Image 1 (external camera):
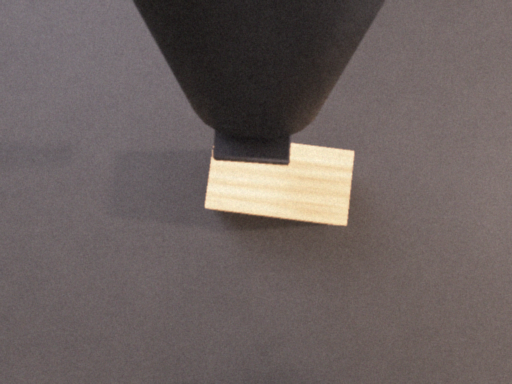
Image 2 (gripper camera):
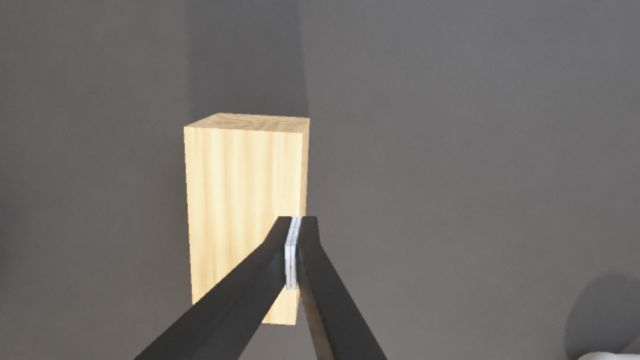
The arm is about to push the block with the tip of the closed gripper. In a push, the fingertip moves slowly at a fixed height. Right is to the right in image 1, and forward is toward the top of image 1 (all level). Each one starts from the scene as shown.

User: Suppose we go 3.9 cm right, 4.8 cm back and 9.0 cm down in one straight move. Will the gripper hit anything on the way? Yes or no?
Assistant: Yes

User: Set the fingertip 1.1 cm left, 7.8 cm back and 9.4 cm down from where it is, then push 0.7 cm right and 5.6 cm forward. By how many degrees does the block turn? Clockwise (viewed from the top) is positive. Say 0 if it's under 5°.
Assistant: 45

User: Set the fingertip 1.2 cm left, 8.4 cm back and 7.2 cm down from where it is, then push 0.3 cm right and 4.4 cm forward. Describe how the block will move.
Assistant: It slides, and turns clockwise by about 25° (seen from above).
